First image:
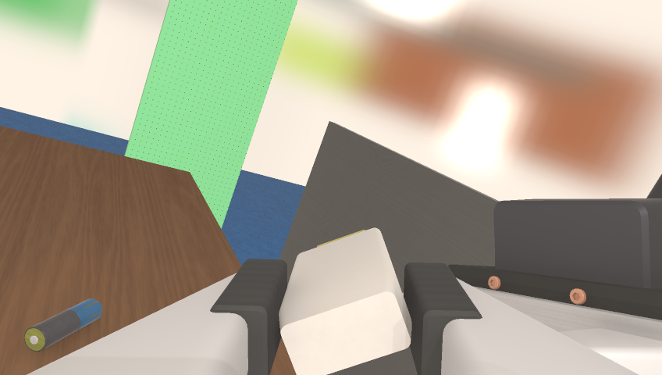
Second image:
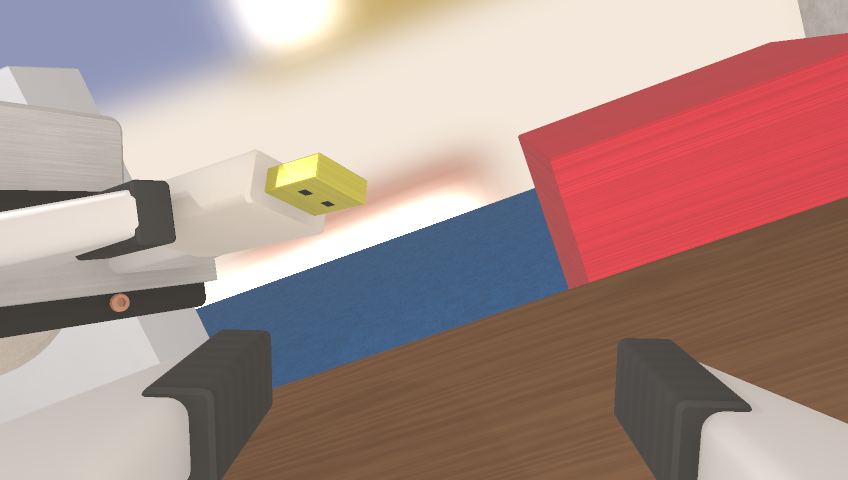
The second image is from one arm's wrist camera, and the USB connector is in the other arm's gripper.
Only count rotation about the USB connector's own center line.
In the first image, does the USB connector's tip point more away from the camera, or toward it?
away
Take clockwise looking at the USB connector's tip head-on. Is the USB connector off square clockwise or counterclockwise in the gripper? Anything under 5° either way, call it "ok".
clockwise
